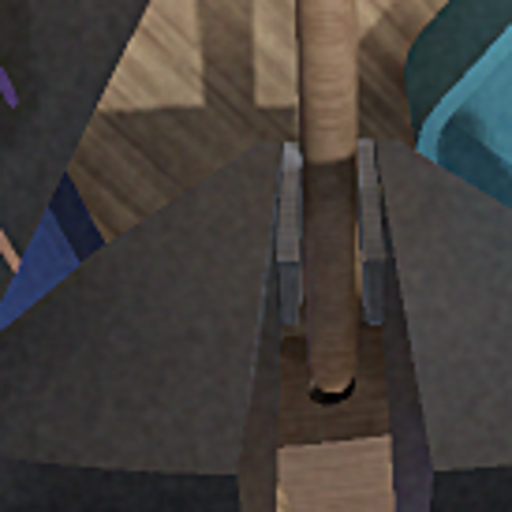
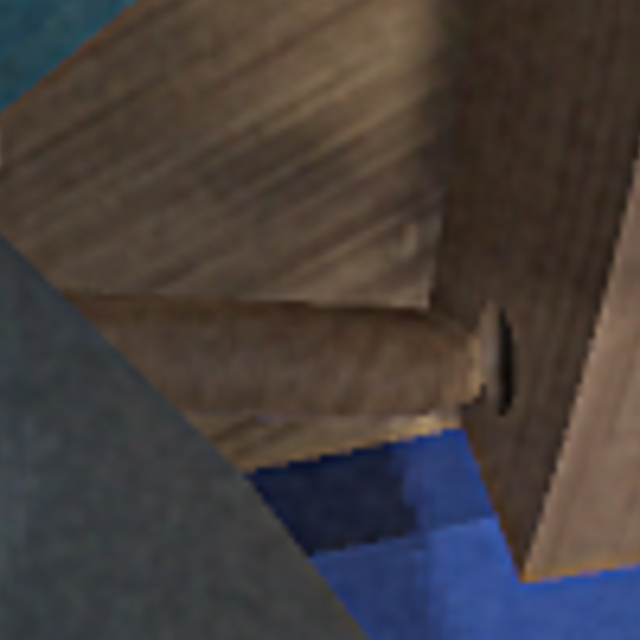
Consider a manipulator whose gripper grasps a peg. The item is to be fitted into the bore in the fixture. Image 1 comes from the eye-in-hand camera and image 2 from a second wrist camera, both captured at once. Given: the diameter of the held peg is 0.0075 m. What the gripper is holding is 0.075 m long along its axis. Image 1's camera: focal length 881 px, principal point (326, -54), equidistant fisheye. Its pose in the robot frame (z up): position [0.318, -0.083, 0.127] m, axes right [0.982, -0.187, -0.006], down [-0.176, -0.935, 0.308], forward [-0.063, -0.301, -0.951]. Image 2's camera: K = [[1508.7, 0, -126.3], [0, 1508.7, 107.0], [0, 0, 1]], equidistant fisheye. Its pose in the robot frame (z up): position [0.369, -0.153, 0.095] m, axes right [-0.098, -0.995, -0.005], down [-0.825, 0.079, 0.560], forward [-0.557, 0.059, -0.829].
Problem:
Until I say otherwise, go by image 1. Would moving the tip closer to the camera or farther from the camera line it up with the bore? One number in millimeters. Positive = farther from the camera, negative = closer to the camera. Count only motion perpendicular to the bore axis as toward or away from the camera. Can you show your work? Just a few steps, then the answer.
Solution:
Image 1: tip at (333, 381), bore at (331, 387)
Image 2: tip at (468, 364), bore at (496, 358)
Let g be the gap along the axis, d the offset away from image 1's camera, and s the offset to the right in image 1
s ≈ 0.5 mm
In image 1 it looks 0.9 mm out along the axis: 0.7 g + 0.71 d = 0.9
In image 2 it looks 1.9 mm out along the axis: 0.94 g + 0.27 d - 0.19 s = 1.9
Solving: g = 2.5 mm, d = -1.2 mm
Answer: 1.2
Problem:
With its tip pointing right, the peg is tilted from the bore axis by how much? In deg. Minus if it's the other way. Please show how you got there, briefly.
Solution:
Tip at (333, 381)
50 mm back along its center line: (327, 107)
If it were straight, that would be at (262, 114)
The difference has a component of 65.1 px right
At about 7.74 px/mm, that's 65.1 / 7.74 = 8.4 mm
Its back end leans asin(8.4 / 50) = 10° that way, so its tip points left
Answer: -10
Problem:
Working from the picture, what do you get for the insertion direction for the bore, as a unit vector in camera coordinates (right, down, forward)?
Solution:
[0.19, 0.93, 0.30]
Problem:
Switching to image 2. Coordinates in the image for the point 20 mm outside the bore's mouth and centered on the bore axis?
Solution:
(210, 389)
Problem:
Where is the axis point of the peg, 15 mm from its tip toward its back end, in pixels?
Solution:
(257, 358)
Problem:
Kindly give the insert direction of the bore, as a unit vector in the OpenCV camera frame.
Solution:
[1.00, -0.08, -0.06]
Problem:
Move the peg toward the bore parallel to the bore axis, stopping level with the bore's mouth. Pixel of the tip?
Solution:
(502, 360)
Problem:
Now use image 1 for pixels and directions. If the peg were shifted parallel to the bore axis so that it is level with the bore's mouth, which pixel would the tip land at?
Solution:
(335, 391)
